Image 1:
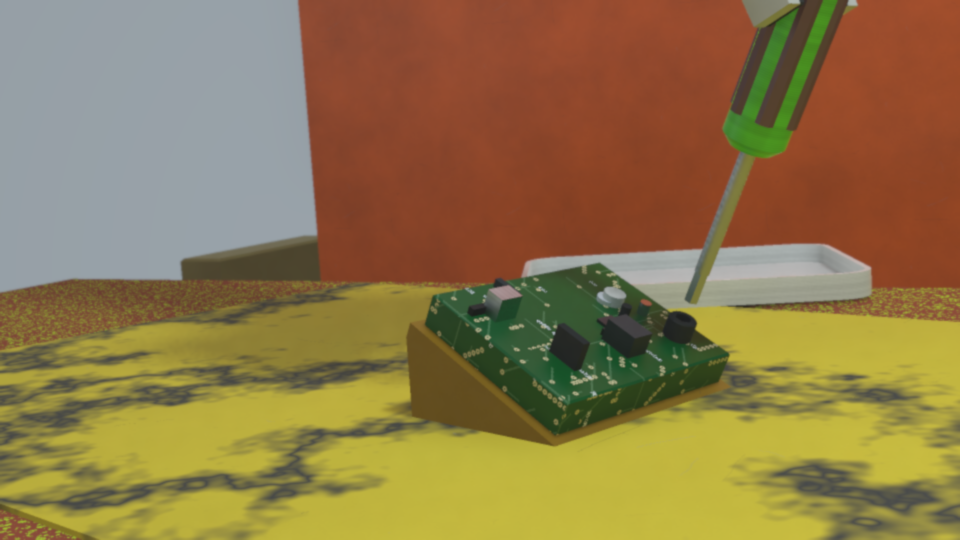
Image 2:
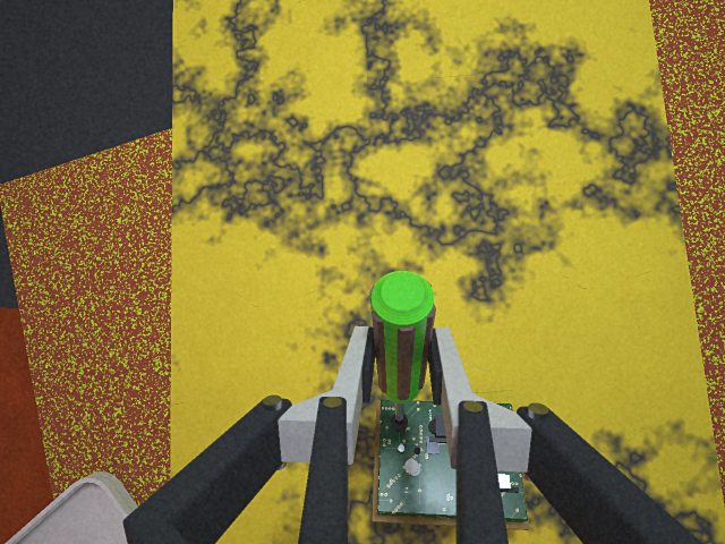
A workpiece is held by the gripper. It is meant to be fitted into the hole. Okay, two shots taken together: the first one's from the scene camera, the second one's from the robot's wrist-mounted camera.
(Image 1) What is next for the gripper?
It's lined up and straight, so guide it straight in.
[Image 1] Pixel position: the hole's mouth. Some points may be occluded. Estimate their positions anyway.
(683, 317)
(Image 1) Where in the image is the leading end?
(690, 301)
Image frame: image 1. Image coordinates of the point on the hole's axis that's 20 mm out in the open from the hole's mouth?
(705, 260)
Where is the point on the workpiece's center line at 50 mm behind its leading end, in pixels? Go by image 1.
(749, 150)
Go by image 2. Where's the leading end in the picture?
(399, 417)
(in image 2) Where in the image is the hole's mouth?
(399, 420)
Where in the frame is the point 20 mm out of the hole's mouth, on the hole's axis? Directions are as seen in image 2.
(399, 409)
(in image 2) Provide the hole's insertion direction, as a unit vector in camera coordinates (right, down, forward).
[0.06, 0.56, 0.82]
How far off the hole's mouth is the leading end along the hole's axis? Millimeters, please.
6.1 mm
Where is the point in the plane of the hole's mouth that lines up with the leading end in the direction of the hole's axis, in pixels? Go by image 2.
(399, 420)
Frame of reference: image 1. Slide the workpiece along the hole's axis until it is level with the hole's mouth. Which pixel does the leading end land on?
(684, 318)
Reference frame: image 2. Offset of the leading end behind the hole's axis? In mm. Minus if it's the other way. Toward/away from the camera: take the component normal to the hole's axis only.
0.1
